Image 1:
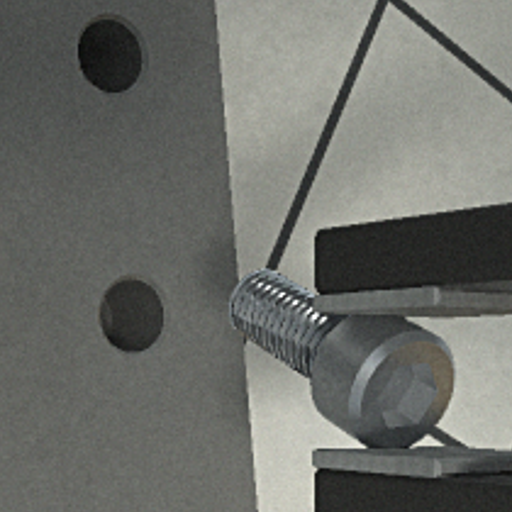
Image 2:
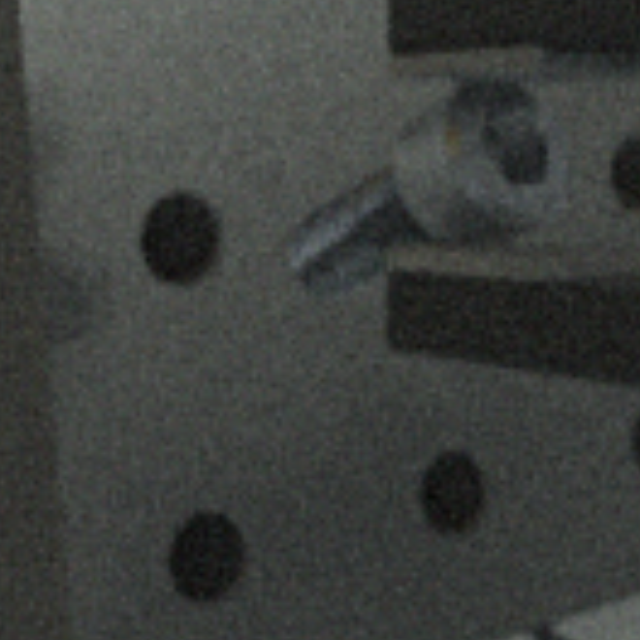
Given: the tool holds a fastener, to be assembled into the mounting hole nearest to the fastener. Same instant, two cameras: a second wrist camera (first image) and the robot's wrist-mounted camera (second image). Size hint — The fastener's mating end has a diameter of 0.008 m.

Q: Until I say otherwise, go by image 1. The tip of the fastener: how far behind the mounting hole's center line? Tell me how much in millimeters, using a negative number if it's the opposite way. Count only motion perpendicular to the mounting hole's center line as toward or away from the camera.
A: 1
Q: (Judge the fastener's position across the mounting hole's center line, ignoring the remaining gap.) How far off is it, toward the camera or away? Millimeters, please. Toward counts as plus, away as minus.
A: -1 mm
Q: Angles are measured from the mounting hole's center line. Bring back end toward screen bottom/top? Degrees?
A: Toward screen top, 21°
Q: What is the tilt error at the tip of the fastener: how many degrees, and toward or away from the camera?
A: 3° away from the camera
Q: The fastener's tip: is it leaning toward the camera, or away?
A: away
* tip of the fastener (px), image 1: (257, 302)
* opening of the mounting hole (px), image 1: (134, 315)
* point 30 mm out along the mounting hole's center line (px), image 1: (279, 306)
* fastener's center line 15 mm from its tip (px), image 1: (336, 351)
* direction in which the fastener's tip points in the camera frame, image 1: [-0.48, -0.34, 0.81]
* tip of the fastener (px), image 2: (321, 259)
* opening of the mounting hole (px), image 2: (183, 239)
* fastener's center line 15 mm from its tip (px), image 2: (423, 199)
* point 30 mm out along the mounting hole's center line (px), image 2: (363, 254)
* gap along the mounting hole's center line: 25 mm
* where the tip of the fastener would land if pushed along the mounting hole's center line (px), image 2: (176, 246)
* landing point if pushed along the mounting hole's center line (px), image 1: (140, 310)
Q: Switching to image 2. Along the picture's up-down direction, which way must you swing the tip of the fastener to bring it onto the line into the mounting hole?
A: Upward
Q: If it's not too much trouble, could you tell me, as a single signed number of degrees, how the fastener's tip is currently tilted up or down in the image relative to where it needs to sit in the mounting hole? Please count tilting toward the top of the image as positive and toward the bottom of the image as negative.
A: -21°
